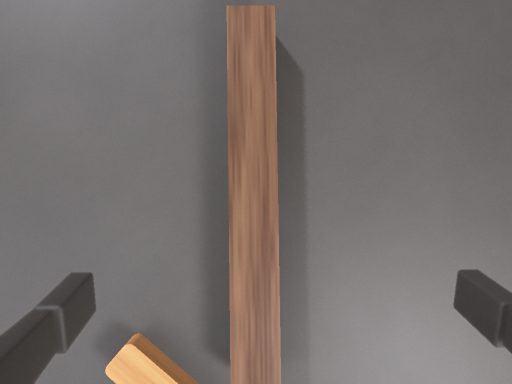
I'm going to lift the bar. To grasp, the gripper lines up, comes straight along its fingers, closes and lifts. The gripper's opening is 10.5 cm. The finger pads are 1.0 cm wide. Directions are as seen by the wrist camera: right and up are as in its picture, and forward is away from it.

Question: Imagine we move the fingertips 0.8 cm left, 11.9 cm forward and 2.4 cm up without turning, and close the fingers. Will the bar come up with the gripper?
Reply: Yes

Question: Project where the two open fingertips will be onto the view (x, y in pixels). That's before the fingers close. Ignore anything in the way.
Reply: [166, 200] and [340, 199]

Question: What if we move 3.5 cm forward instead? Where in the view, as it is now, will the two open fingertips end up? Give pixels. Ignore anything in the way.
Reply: [134, 267] and [407, 265]

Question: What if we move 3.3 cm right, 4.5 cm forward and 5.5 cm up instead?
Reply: [223, 126] and [477, 128]

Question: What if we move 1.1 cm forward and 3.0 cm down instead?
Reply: [109, 378] and [437, 373]

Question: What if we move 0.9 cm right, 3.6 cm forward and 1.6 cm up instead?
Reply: [158, 225] and [428, 225]

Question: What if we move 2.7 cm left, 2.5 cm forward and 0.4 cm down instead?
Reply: [49, 285] and [344, 283]
